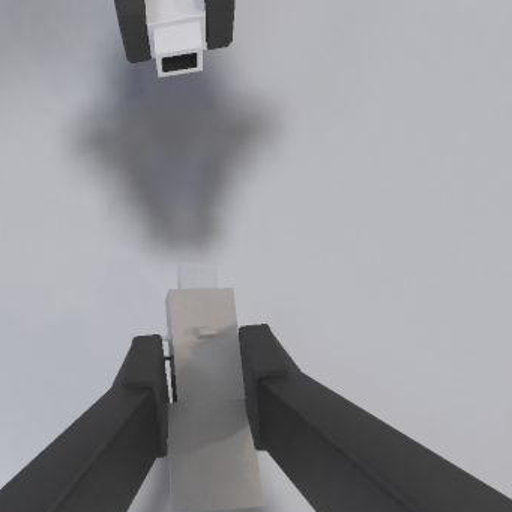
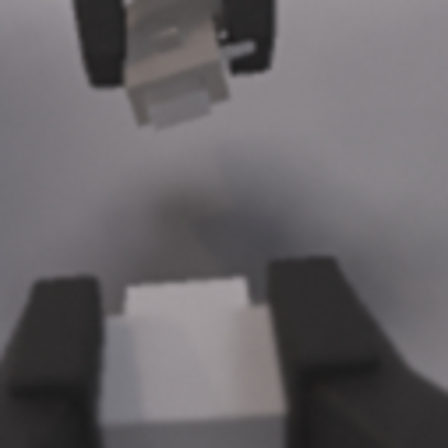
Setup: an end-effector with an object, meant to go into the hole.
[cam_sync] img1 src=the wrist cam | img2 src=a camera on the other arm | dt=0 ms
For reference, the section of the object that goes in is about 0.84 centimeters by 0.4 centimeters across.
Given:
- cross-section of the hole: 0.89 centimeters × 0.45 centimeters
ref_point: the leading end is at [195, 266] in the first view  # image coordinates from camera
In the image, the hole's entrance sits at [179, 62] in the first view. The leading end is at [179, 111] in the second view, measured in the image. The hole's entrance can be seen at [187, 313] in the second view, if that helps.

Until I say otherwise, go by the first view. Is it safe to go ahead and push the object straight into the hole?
Not yet. Roll the object 13° counterclockwise, as seen from its back end. Then slide it straight in.

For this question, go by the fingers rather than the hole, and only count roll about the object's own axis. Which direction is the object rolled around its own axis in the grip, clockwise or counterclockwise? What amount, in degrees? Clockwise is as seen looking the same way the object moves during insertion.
Clockwise, 13°

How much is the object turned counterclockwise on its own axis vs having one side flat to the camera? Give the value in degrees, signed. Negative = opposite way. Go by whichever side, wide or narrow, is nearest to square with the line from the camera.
-13
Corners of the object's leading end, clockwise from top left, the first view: [179, 263], [215, 262], [211, 269], [177, 270]
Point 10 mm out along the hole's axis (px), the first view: [182, 96]
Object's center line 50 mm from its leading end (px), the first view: [217, 499]
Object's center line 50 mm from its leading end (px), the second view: [171, 3]
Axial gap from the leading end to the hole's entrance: 54.6 mm
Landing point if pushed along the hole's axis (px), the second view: [189, 313]
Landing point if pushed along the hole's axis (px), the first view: [178, 62]

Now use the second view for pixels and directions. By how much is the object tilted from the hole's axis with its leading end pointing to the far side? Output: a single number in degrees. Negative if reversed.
+1
